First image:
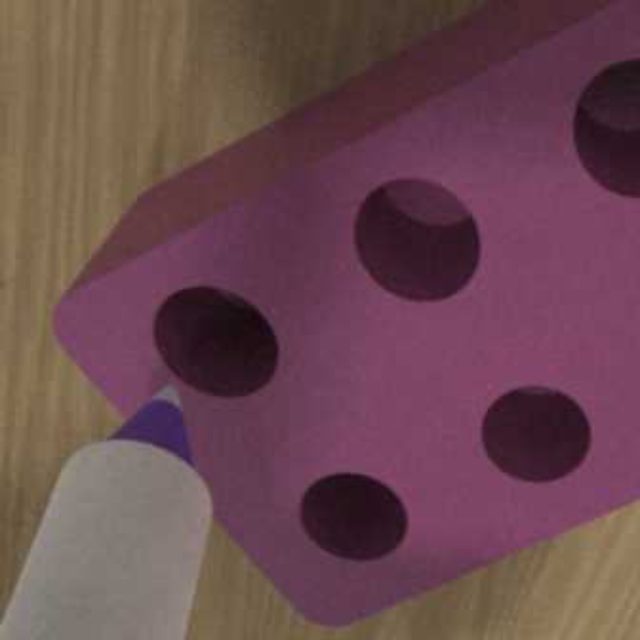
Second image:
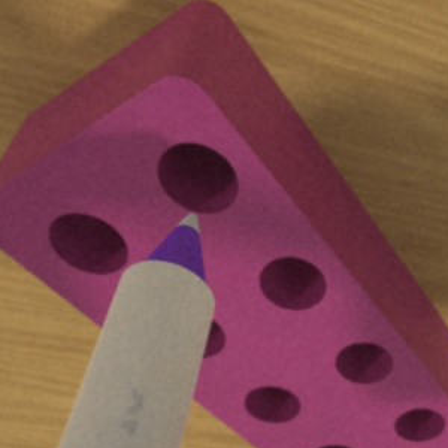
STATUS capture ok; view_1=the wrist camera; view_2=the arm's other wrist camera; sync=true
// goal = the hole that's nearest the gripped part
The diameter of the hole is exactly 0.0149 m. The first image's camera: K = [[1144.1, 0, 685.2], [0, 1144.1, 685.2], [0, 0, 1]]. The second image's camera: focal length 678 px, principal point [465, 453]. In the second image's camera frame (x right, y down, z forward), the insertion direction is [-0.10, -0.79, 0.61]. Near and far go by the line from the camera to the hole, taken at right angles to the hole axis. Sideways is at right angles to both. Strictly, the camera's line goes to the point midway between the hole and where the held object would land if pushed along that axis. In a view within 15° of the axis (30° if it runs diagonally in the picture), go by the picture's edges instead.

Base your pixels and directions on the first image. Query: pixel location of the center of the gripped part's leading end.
[170, 391]
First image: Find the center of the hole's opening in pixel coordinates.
[216, 343]
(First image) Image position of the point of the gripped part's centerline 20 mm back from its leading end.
[138, 496]
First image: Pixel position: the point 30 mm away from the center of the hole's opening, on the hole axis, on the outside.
[155, 471]
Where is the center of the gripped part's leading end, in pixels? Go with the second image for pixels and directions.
[192, 216]
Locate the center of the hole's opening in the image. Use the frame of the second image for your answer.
[198, 179]
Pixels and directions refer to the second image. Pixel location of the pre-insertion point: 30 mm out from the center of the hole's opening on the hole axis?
[173, 276]
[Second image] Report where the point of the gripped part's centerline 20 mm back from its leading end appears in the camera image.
[169, 293]
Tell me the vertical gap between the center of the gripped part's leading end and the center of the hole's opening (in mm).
15
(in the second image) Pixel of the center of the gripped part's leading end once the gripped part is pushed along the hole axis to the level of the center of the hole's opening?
[204, 171]
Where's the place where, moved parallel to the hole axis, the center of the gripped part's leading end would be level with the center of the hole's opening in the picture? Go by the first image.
[200, 332]
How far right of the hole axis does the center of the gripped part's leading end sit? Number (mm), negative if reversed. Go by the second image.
1
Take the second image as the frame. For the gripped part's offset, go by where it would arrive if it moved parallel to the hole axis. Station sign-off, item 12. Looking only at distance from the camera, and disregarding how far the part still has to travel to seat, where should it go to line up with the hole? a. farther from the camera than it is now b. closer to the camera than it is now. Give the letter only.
a
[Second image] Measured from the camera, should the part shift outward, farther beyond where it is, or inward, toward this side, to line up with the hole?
Outward
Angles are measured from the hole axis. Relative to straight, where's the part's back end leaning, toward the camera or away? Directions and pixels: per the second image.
It's leaning away from the camera.
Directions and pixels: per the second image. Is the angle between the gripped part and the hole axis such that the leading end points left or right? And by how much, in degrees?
1.7 deg right
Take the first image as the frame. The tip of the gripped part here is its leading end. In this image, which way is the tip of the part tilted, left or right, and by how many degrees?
Left, 4.9 degrees
